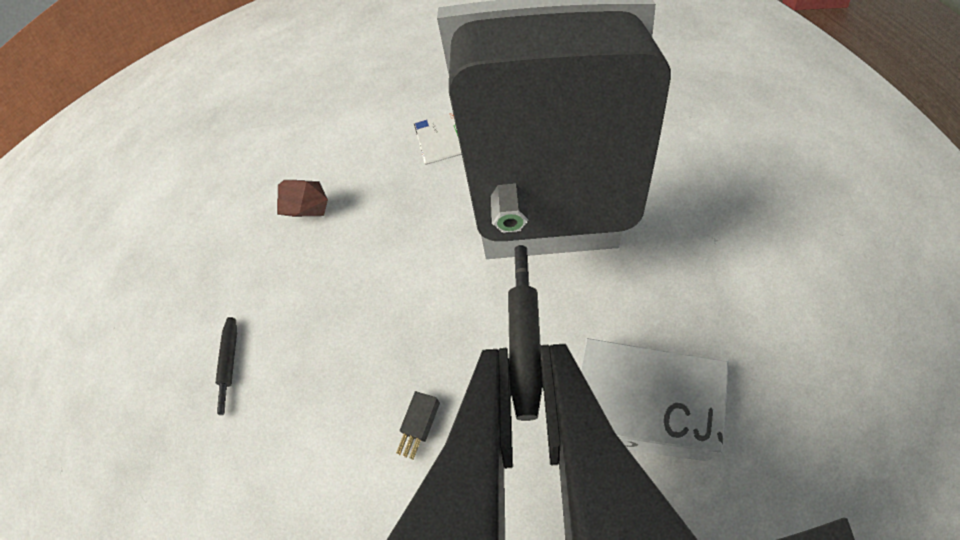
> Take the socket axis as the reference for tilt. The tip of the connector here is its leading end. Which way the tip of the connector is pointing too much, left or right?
It points too much to the right.
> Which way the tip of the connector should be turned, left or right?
It should be turned to the left.
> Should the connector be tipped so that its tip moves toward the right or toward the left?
Its tip should move toward the left.
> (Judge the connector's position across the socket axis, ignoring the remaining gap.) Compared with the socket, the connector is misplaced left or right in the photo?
Right
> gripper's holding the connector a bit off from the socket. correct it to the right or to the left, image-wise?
to the left
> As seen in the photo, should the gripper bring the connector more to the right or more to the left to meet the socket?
It should bring it more to the left.
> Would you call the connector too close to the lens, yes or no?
No
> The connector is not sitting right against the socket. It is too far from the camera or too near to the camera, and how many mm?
Too far from the camera, by 2.0 mm.
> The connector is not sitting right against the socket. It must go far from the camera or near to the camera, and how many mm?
Near to the camera, by 2.0 mm.
